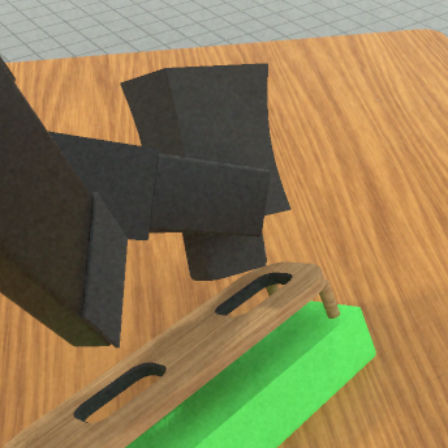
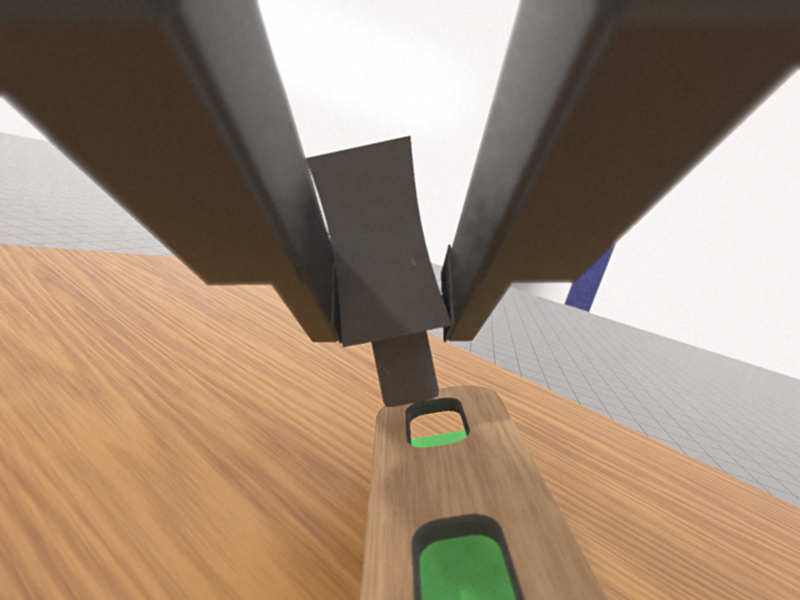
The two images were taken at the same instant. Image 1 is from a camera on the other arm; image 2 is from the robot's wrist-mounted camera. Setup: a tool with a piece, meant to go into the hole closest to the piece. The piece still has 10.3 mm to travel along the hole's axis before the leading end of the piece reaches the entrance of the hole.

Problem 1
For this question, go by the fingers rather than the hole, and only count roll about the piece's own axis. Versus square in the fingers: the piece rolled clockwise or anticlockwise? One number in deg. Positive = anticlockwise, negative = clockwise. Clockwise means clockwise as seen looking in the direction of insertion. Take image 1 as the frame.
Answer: -3
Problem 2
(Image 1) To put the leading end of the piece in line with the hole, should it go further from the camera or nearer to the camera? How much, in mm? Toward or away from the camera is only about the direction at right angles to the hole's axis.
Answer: 3.6 mm nearer
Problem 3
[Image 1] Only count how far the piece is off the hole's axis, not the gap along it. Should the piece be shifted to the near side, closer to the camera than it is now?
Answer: Yes
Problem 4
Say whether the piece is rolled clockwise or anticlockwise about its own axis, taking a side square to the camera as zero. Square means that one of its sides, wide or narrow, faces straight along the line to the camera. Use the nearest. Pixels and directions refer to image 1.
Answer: Anticlockwise
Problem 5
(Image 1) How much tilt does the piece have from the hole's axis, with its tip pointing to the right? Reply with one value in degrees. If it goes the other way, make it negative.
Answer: -13
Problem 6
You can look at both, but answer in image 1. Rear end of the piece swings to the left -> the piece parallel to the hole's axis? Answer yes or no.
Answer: Yes
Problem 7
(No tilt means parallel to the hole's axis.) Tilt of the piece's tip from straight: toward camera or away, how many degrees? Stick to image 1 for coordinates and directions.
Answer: Toward, 11°
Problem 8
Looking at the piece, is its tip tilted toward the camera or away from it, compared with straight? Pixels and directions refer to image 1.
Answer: toward
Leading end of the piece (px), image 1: (229, 272)
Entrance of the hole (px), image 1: (254, 293)
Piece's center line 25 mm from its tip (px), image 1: (218, 206)
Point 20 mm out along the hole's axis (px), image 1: (234, 246)
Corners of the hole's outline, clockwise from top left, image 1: (211, 311), (266, 272), (295, 275), (240, 316)
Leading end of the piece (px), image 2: (412, 396)
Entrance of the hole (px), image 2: (435, 420)
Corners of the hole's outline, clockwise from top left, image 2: (407, 404), (456, 396), (469, 438), (410, 448)
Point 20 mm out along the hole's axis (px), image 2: (425, 362)
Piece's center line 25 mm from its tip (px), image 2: (396, 318)
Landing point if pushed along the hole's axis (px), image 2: (417, 426)
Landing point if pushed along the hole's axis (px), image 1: (239, 295)
